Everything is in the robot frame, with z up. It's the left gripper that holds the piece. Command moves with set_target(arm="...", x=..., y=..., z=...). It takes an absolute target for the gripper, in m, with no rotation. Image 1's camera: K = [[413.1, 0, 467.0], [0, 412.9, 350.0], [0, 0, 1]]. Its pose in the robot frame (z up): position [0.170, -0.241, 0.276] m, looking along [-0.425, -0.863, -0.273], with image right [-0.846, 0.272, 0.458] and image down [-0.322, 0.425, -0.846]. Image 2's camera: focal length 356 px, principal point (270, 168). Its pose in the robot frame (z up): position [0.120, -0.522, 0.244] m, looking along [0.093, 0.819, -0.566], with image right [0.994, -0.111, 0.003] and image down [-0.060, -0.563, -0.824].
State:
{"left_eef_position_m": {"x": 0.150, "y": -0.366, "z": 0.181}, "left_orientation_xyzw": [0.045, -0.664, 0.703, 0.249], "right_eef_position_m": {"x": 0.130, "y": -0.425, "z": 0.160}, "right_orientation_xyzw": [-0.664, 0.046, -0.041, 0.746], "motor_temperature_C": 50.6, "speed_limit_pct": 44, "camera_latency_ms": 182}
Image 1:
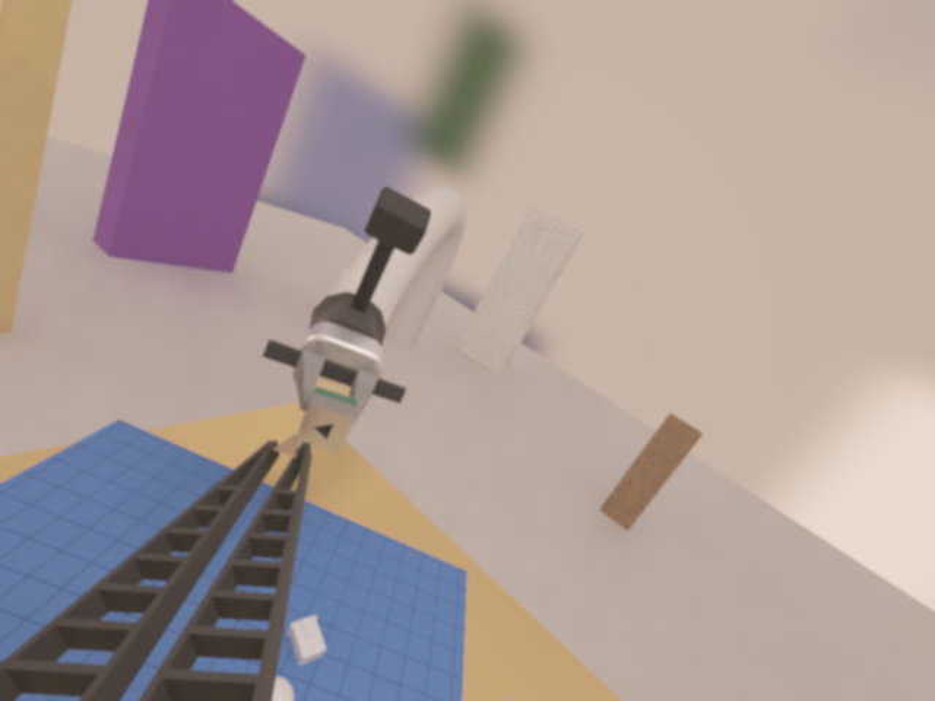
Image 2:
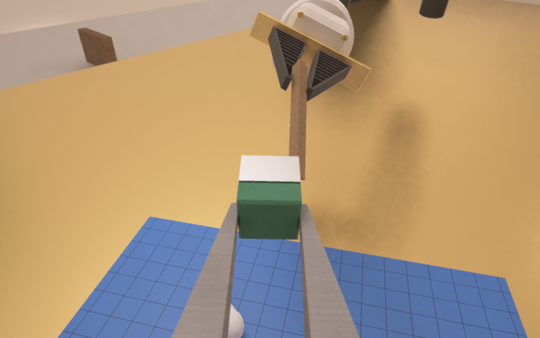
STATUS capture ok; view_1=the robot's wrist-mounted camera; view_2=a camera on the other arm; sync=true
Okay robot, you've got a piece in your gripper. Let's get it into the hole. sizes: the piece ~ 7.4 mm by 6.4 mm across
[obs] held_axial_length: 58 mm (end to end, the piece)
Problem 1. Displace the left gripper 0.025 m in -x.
set_target(arm="left", x=0.125, y=-0.366, z=0.181)
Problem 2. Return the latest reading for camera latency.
182 ms
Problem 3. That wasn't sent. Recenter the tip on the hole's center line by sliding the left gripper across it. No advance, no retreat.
set_target(arm="left", x=0.139, y=-0.365, z=0.189)
